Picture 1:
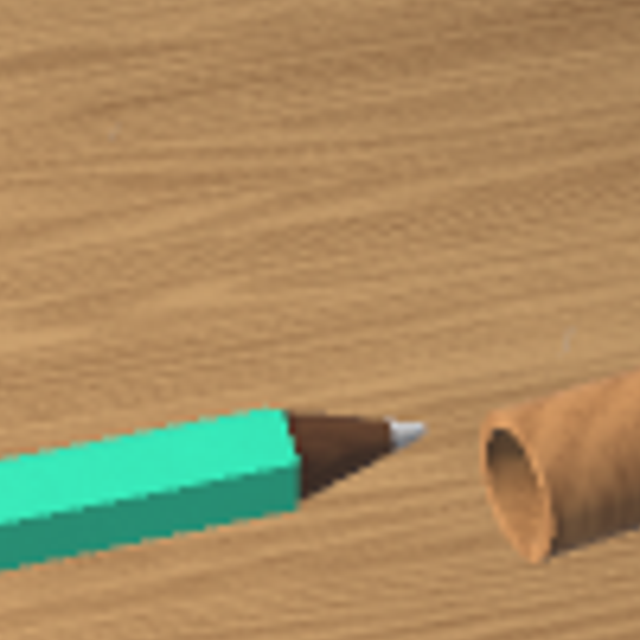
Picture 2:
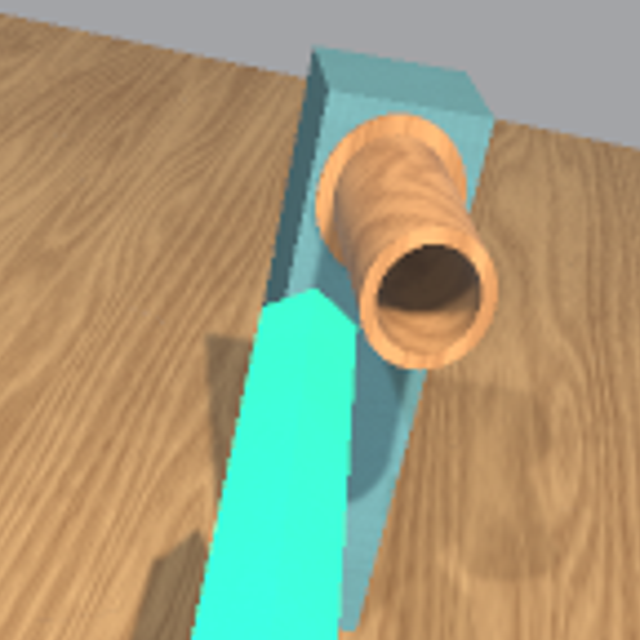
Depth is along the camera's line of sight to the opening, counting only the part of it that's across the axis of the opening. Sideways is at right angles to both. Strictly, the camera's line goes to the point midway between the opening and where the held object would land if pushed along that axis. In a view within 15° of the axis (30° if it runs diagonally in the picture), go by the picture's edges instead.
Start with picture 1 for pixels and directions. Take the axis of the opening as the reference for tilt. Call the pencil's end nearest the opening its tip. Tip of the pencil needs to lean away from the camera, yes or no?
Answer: Yes
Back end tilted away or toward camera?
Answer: away
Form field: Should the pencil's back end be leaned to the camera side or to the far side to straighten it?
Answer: The back end should be leaned 5° to the camera side.
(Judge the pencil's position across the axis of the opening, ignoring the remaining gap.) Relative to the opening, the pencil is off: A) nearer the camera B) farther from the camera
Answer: B
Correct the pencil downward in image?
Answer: Yes
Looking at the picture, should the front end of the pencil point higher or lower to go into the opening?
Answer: higher
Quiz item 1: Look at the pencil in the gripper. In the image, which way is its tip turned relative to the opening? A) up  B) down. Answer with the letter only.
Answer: B
